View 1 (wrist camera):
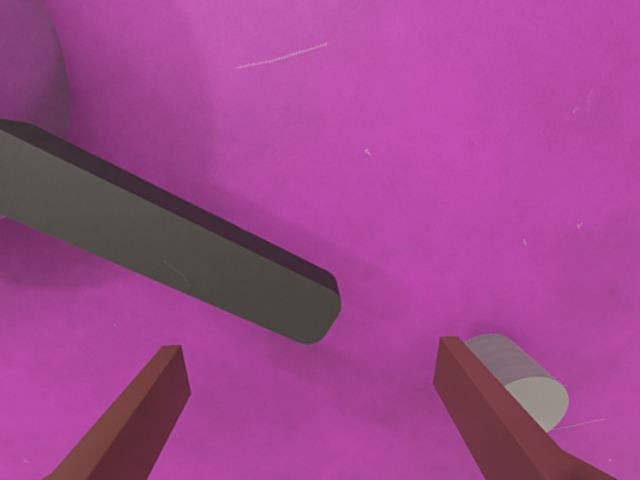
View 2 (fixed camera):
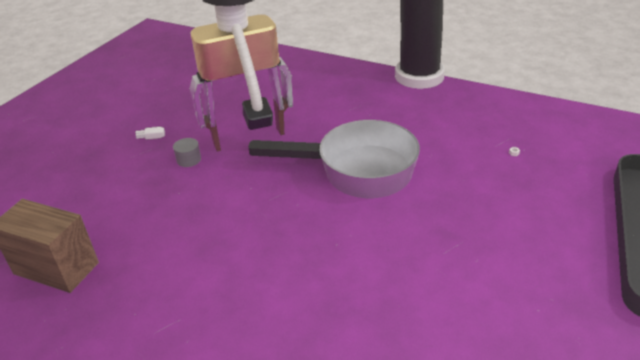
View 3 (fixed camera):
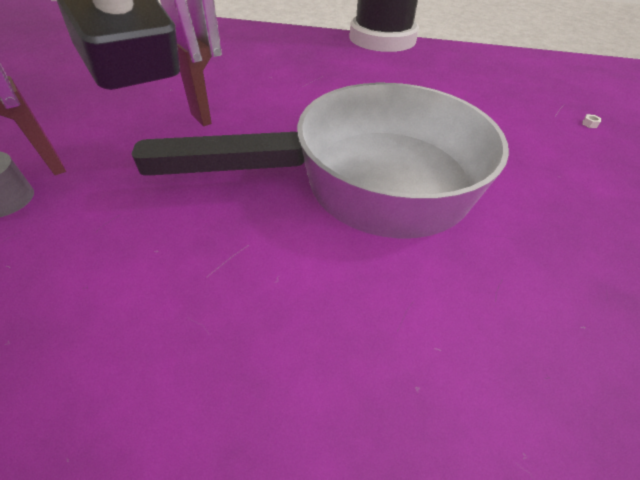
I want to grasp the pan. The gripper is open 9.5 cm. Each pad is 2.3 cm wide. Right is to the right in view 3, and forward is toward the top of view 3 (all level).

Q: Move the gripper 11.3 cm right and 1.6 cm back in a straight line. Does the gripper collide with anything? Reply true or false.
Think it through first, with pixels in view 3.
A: Path of the gripper's tip: (134, 139) to (292, 156)
Height above the table: 3.2 cm to 3.2 cm
After 5.5 cm, a finger hits the pan at (137, 166).
Answer: true
